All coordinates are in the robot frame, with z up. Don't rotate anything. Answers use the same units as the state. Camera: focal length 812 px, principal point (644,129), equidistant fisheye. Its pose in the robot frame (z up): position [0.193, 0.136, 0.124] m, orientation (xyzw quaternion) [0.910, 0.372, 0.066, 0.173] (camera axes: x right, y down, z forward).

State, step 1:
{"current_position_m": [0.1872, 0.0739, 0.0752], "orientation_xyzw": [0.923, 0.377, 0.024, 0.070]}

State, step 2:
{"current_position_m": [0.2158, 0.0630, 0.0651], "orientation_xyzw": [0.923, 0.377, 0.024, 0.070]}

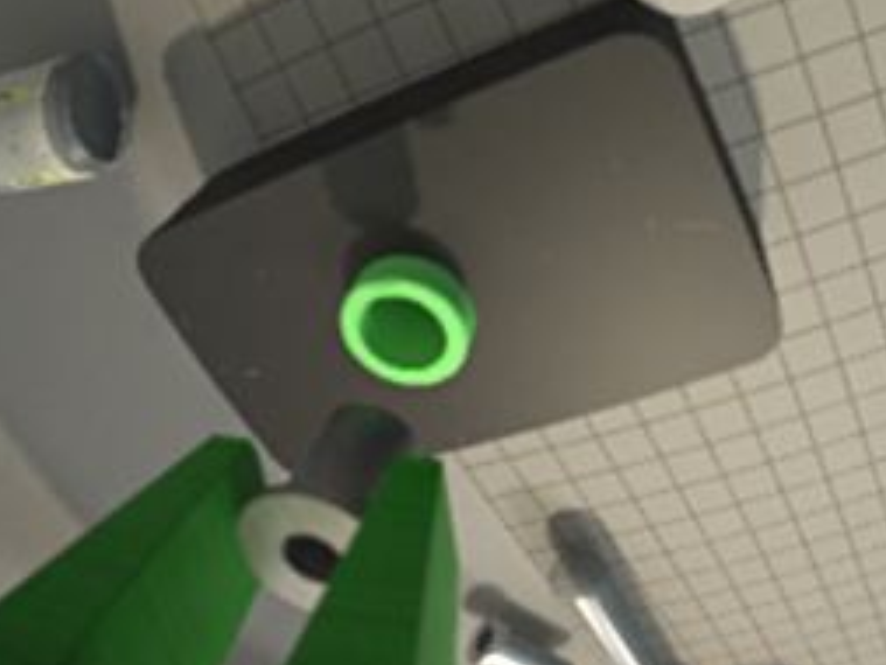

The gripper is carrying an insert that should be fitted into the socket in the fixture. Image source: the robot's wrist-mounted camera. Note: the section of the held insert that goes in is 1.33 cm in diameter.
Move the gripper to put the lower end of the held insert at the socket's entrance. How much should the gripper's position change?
[-0.0030, 0.0030, -0.0192]
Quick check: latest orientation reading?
[0.923, 0.377, 0.024, 0.070]
